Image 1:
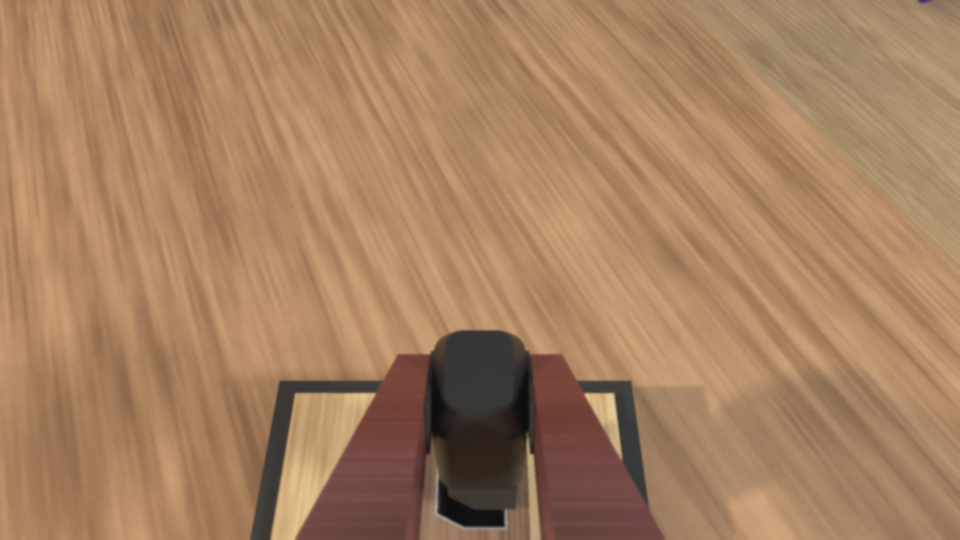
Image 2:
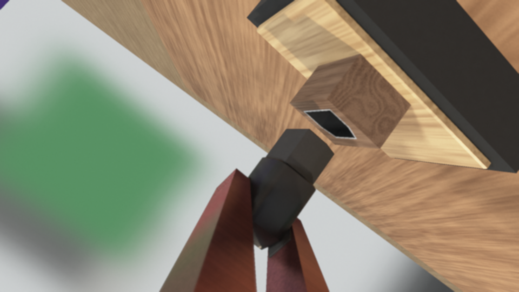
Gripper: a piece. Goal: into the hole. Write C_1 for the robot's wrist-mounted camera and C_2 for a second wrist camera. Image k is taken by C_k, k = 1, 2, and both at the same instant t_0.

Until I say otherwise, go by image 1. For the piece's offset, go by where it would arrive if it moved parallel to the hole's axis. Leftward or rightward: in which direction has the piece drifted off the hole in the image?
Rightward
